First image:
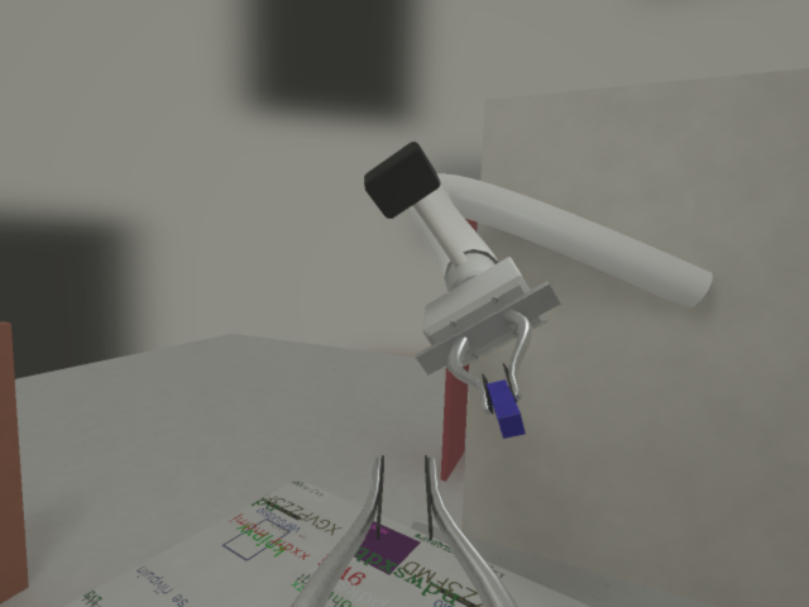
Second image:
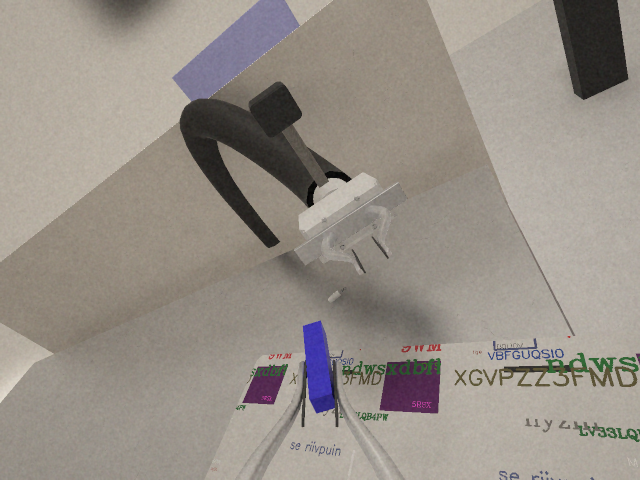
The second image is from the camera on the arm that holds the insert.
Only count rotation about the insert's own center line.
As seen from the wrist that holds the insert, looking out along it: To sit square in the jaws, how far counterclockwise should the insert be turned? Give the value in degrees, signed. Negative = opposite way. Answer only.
-17

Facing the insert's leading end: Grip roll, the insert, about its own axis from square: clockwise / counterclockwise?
clockwise
